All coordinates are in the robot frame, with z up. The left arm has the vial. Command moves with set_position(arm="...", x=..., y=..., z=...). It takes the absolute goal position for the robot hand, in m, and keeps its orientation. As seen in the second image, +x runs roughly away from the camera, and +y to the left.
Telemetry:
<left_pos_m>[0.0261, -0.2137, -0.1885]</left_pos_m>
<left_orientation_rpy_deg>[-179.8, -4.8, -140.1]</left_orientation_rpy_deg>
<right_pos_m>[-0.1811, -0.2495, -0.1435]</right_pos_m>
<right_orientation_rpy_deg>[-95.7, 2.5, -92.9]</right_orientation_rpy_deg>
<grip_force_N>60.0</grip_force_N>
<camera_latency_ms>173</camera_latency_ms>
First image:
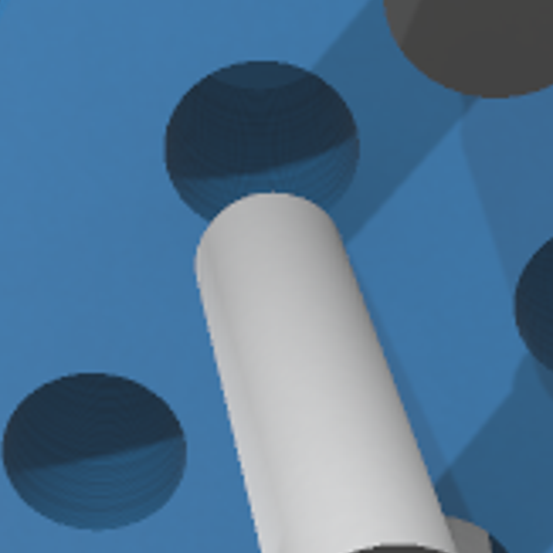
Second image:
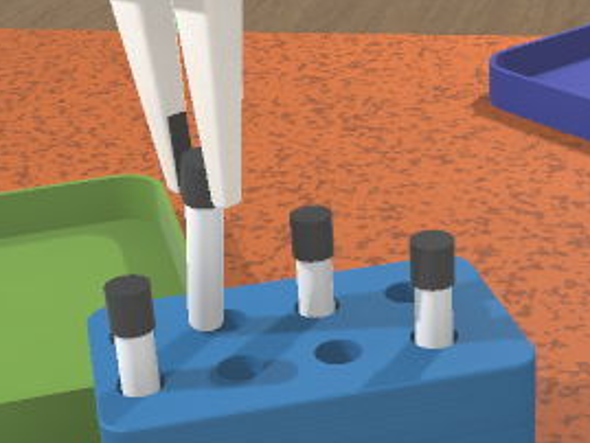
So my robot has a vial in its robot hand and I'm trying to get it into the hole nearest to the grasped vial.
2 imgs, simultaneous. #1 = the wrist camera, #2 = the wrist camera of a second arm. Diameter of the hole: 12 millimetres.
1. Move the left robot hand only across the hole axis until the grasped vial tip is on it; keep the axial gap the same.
set_position(arm="left", x=0.0301, y=-0.2182, z=-0.1885)
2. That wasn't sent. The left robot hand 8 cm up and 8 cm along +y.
set_position(arm="left", x=0.0261, y=-0.1337, z=-0.1085)
